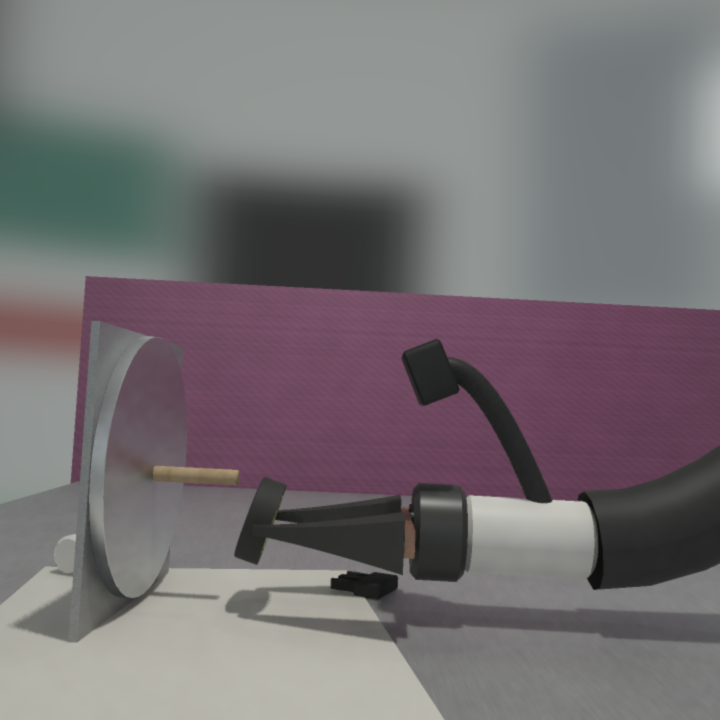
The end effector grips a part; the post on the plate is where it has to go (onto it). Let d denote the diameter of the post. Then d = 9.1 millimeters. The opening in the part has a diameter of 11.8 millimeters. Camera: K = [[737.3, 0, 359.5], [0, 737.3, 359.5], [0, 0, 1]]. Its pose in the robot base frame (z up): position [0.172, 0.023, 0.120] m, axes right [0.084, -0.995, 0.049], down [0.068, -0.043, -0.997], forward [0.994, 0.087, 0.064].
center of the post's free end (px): (238, 477)
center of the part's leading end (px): (249, 516)
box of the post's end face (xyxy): [237, 471, 240, 484]
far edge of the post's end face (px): (239, 478)
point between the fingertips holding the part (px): (260, 521)
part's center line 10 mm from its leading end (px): (265, 521)
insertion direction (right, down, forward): [-1.00, -0.05, 0.04]
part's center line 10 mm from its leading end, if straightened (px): (266, 517)
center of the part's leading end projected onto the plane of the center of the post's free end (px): (236, 515)
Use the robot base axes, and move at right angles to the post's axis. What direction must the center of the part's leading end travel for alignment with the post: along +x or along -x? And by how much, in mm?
Hard to tell from this view: probably between 9 mm -x and 3 mm +x. I'd look again from closer, or from another side.
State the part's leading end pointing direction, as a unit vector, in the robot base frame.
[-0.11, 0.95, 0.29]
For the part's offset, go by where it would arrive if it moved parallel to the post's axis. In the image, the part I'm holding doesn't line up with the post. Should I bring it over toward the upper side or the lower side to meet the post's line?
upper
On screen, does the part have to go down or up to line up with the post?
Up
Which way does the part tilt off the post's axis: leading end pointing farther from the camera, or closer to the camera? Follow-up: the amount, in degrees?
6° closer
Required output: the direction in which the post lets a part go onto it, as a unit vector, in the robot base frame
[-0.05, 1.00, 0.00]
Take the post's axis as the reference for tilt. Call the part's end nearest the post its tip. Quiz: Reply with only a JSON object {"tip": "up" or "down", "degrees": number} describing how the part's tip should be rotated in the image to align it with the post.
{"tip": "down", "degrees": 16}
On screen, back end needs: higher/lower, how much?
Higher, 16°
